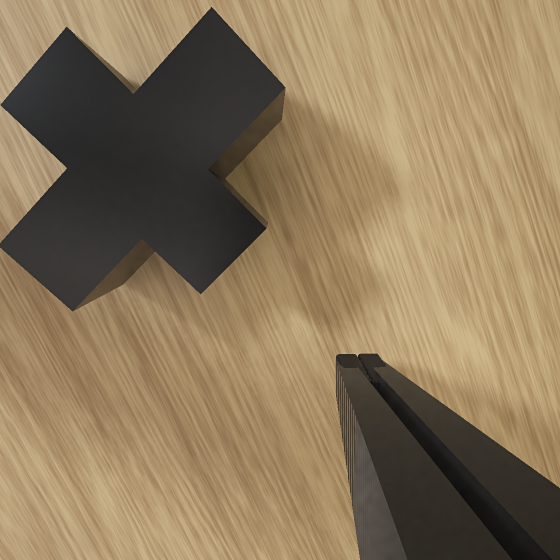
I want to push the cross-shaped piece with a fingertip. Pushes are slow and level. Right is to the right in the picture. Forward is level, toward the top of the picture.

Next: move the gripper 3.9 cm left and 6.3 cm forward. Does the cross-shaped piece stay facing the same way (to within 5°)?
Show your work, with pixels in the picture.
The push goes from (356, 372) to (225, 163).
In the picture, it goes mostly up.
The center of mass is at (158, 174).
The push's line passes right of the center of mass.
Pushing up, right of the center of mass, turns it counterclockwise.
Answer: No.
